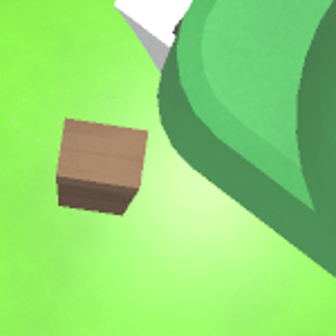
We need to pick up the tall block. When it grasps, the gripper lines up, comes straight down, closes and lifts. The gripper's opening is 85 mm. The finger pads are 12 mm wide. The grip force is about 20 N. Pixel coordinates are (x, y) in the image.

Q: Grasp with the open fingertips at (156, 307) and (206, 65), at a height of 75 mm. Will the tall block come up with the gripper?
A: No.
